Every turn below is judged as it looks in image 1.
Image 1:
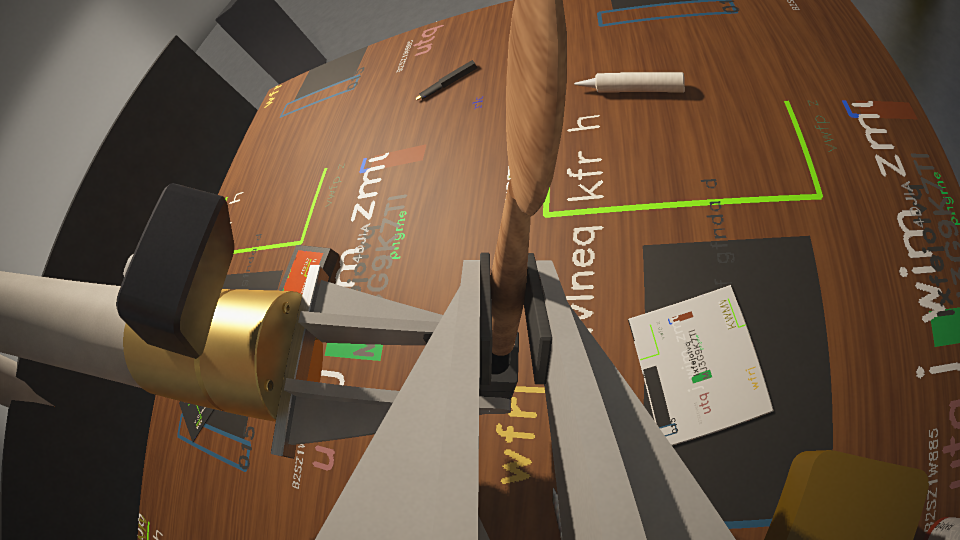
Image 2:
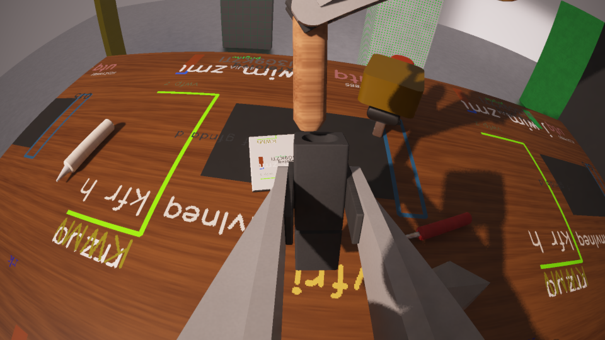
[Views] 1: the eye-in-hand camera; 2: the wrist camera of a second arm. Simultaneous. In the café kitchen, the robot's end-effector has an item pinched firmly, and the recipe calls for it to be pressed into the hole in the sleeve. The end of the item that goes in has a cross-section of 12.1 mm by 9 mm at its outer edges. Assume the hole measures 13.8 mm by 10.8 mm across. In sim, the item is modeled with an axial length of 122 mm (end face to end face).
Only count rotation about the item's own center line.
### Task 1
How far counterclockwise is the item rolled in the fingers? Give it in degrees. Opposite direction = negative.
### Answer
4.7

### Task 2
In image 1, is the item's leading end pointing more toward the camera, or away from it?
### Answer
Away
